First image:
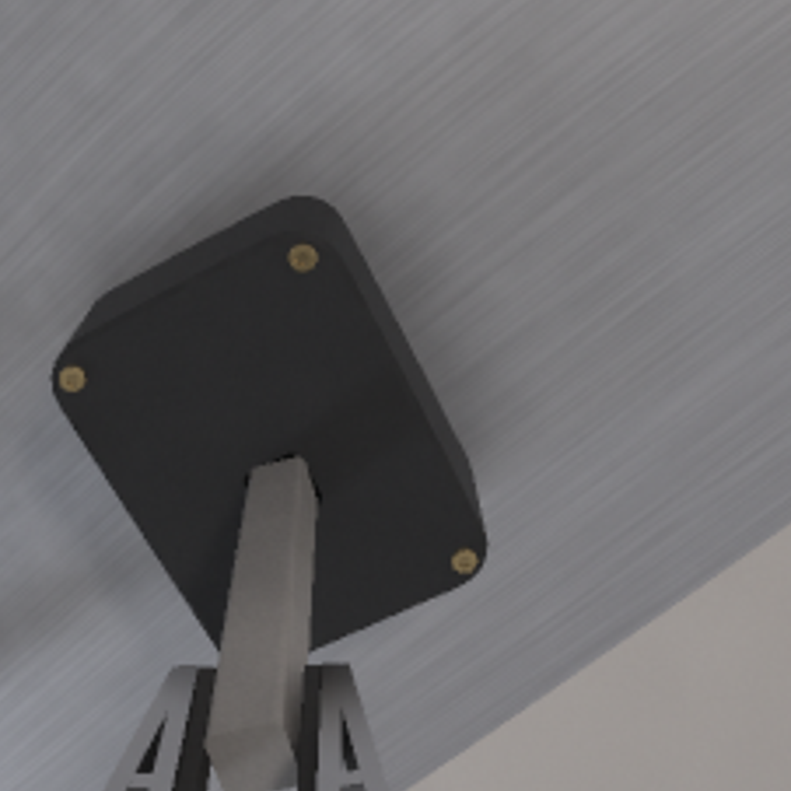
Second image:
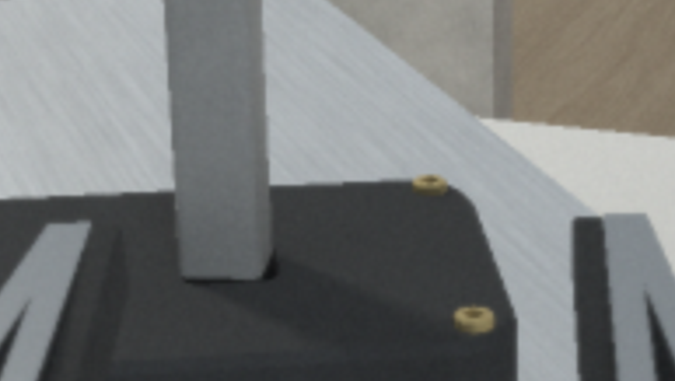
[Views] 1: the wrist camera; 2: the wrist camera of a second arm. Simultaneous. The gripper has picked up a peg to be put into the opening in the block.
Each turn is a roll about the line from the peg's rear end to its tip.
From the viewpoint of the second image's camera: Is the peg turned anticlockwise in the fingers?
yes
